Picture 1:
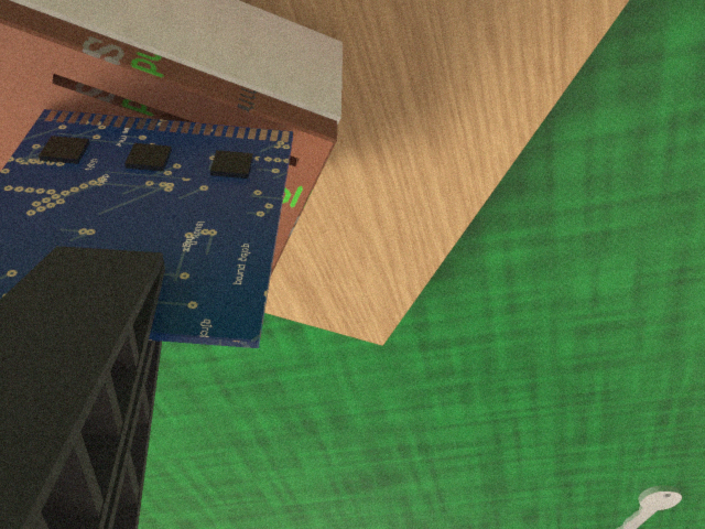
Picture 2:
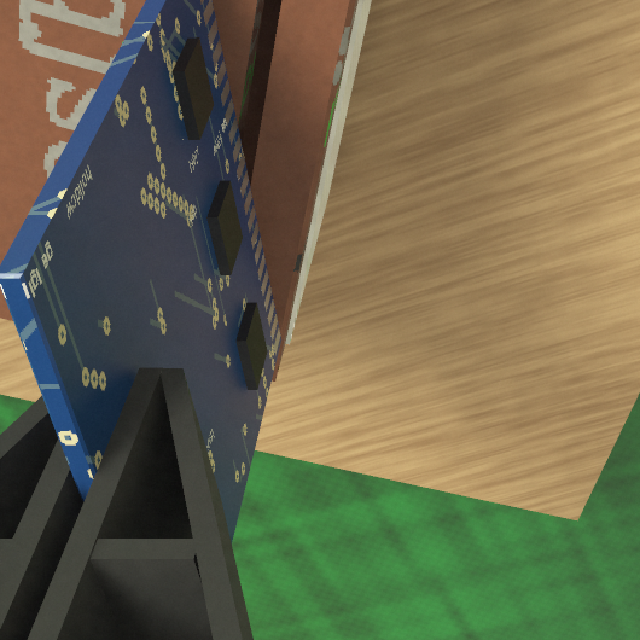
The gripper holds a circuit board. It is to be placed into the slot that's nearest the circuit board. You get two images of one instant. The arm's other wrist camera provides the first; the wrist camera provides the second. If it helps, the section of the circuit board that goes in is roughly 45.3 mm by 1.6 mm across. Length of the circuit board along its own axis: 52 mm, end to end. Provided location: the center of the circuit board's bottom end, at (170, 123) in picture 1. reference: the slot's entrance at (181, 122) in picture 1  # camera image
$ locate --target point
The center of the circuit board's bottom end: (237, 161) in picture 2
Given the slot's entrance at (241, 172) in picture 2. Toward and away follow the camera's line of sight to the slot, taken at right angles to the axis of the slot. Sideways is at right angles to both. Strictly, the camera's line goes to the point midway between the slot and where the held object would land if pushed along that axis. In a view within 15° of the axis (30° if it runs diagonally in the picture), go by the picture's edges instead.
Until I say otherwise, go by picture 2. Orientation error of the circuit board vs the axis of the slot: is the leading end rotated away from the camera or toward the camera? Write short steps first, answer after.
If it were straight, the circuit board would be seen about 35° from end-on
It's seen about 33° from end-on
Its back end leans 35 - 33 = 2° toward the camera, so its leading end points away from the camera
So: Away

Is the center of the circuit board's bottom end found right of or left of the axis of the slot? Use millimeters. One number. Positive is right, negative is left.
-0.7

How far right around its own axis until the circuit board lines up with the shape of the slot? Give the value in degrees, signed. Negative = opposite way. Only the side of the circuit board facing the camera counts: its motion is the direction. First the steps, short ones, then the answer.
Across its leading end, its midline runs from (229, 161) to (245, 161)
Matched to the slot, that would run from (229, 159) to (245, 163)
So it's rolled about 18° left
So: 18

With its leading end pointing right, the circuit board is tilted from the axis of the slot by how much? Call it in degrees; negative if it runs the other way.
-1

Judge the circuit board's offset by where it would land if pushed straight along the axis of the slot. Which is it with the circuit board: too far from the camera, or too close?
Too close to the camera, 1.7 mm.

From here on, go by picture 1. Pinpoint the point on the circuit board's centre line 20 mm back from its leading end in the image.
(143, 187)

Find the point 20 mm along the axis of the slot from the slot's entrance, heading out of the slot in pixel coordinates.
(159, 188)

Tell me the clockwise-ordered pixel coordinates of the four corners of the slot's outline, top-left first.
(53, 73), (299, 158), (295, 167), (51, 83)

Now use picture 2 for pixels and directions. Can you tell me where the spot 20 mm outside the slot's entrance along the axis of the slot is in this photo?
(198, 293)

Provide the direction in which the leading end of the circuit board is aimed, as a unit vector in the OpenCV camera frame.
[-0.03, -0.67, 0.74]

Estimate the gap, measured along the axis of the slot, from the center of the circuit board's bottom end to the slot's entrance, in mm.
0.7

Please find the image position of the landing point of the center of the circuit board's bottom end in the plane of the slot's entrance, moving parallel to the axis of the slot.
(239, 157)

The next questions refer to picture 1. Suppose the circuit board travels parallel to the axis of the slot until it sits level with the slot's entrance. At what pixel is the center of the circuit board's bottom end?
(171, 121)
